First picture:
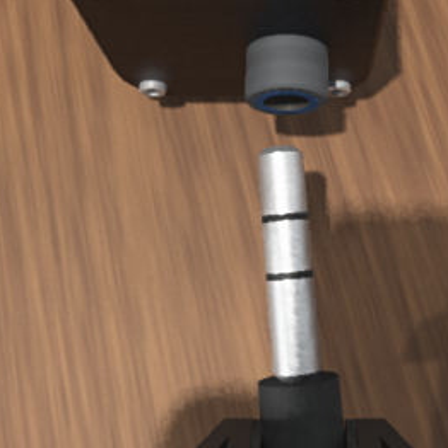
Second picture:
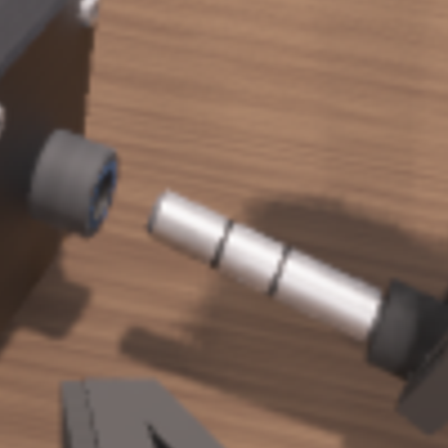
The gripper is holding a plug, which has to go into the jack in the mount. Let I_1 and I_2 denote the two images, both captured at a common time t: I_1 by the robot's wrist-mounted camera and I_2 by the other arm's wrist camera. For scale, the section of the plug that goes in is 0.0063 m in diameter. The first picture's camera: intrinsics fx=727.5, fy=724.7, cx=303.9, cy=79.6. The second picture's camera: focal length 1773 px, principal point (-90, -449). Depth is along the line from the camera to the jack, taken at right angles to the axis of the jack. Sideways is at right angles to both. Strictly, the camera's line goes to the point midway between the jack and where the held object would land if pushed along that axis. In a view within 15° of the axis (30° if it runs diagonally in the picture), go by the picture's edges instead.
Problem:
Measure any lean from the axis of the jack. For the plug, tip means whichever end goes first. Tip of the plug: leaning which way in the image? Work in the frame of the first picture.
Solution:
Left
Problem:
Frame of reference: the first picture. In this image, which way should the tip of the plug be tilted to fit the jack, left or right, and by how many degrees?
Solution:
Right, 5.4 degrees
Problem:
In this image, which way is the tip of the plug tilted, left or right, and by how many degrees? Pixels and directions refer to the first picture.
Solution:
Left, 5.4 degrees
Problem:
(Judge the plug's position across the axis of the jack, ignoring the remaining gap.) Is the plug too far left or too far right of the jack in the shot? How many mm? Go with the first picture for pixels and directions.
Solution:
Left, 1.0 mm
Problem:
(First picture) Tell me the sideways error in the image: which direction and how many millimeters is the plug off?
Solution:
Left, 1.0 mm
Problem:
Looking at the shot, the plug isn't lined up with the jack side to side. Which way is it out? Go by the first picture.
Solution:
Left
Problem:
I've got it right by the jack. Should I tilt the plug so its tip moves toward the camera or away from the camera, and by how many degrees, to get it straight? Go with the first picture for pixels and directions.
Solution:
Tip away from the camera, 9.9°
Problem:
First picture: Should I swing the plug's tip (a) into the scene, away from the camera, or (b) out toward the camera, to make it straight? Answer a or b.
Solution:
a
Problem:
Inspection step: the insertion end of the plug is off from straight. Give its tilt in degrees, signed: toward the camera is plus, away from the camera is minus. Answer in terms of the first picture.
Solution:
9.9°
